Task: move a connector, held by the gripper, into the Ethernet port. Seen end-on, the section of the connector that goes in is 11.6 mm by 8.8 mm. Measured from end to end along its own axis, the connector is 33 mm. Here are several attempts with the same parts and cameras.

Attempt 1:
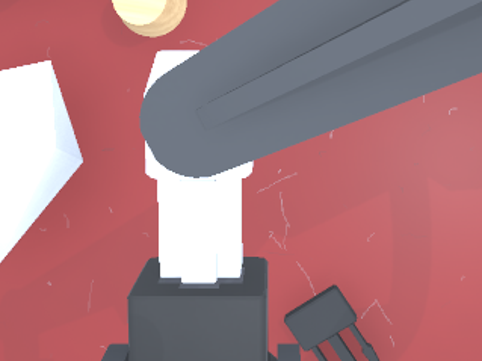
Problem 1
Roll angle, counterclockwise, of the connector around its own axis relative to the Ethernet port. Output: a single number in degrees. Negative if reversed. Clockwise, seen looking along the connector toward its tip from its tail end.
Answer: 0.0

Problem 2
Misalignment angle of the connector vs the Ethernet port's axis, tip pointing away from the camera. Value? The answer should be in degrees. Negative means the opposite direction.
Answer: 0.0

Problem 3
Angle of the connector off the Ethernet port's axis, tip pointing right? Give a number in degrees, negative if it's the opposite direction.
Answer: 0.0

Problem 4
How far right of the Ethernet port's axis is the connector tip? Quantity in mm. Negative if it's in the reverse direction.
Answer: 0.0

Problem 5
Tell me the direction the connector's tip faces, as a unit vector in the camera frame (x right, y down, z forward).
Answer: [0.00, 0.99, 0.16]

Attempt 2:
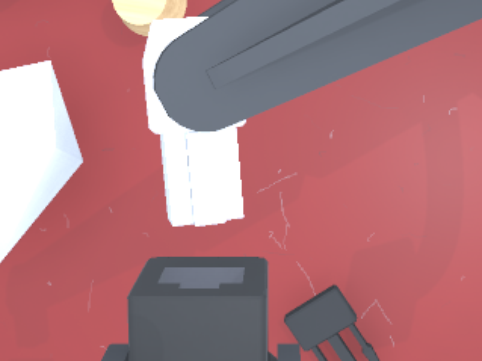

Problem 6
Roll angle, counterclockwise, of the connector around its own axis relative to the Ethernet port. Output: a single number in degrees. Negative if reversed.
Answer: 14.2

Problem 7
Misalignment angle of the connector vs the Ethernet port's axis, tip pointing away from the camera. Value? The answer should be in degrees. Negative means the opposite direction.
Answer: -3.3

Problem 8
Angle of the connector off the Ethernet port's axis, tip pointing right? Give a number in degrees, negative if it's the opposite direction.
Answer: 4.2

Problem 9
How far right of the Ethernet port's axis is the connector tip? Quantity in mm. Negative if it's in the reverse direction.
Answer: 0.6

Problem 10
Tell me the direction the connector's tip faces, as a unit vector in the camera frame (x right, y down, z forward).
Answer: [0.08, 0.99, 0.11]

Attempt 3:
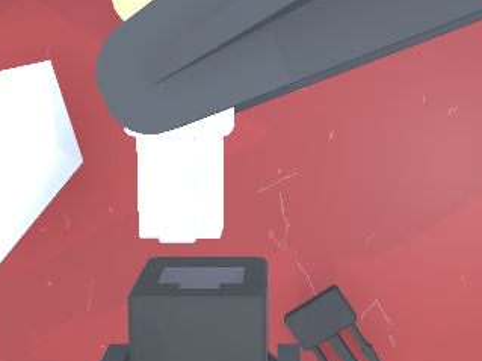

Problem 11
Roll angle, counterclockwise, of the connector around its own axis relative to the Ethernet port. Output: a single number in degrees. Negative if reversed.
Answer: -0.9

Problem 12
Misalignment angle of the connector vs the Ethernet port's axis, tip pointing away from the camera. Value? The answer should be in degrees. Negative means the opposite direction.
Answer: 0.0

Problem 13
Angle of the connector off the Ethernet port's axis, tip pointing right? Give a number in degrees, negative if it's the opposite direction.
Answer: -0.2

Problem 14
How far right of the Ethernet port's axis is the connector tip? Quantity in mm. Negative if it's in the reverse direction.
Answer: -2.8

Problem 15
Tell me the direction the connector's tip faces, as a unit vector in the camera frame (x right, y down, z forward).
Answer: [0.00, 0.99, 0.16]

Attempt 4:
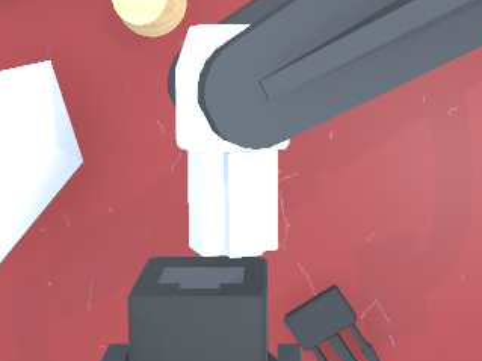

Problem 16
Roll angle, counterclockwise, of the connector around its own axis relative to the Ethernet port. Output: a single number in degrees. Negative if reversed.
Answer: 22.9

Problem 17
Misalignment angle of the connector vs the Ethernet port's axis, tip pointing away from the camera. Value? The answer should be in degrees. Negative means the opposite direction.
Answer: -3.9

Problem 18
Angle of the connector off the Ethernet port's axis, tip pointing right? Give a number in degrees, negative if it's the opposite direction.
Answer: -0.2

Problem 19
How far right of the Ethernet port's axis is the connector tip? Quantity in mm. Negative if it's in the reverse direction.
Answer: 4.6

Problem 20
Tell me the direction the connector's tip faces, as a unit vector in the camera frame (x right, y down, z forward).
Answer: [0.00, 1.00, 0.09]

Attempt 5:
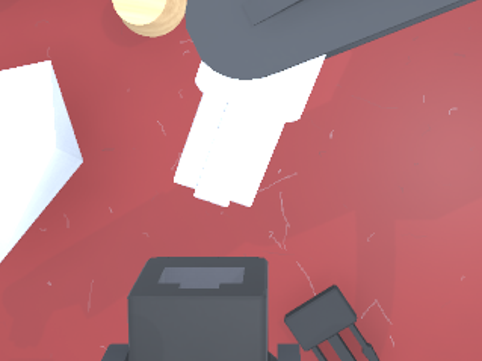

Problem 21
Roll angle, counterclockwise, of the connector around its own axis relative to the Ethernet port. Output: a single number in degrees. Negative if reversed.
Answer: 1.8

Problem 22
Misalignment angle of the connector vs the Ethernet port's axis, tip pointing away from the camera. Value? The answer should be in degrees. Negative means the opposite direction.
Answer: 17.9

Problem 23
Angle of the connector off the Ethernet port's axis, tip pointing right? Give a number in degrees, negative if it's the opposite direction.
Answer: -18.8

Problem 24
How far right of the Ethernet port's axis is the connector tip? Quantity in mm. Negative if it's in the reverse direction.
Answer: 1.9

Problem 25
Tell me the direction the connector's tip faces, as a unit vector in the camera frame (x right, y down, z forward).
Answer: [-0.35, 0.85, 0.40]

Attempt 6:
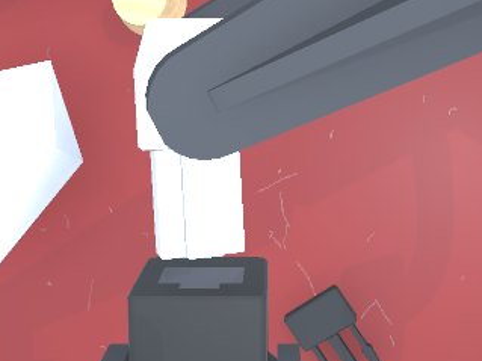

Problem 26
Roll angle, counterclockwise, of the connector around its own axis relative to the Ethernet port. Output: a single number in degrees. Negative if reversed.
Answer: 15.0

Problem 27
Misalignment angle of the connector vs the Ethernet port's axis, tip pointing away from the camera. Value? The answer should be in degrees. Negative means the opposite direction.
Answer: -9.4

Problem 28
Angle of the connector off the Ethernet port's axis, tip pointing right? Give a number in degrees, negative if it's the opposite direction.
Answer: 2.4

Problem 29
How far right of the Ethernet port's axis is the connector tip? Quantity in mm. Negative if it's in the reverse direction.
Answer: -0.3

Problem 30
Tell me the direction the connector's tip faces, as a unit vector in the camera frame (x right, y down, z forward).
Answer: [0.06, 1.00, 0.00]

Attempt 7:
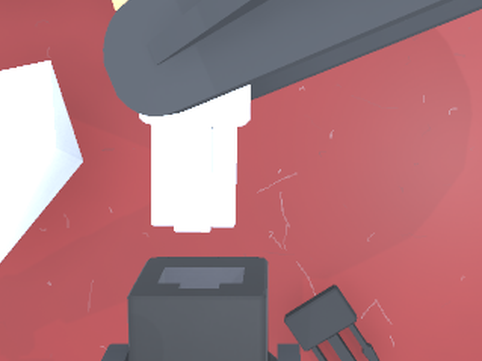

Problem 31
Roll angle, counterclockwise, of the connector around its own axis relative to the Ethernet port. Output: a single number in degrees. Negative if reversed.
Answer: 1.9

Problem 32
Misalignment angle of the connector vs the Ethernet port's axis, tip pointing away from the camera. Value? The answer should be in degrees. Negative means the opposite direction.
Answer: 5.4

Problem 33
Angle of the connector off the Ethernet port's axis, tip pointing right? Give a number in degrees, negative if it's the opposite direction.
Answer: -1.6

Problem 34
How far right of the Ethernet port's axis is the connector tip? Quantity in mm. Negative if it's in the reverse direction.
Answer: -1.0

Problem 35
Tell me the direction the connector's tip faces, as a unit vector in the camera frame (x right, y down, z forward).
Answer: [-0.04, 0.97, 0.25]

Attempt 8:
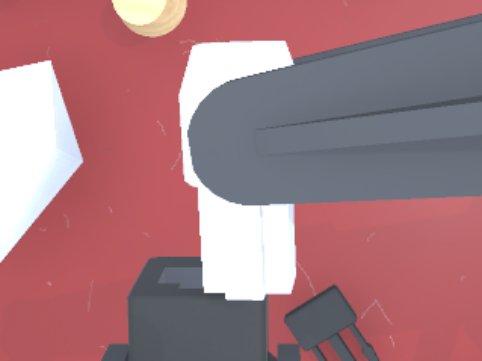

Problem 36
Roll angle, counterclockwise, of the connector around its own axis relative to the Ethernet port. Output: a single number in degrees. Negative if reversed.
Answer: -7.0

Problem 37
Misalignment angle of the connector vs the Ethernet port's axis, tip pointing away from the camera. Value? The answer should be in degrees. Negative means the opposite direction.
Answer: 1.8

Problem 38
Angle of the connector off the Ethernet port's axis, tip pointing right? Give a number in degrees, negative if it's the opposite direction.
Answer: 2.4

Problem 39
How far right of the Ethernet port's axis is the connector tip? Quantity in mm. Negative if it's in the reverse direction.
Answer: 6.9

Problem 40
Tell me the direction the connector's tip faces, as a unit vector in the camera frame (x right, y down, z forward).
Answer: [0.04, 0.98, 0.19]
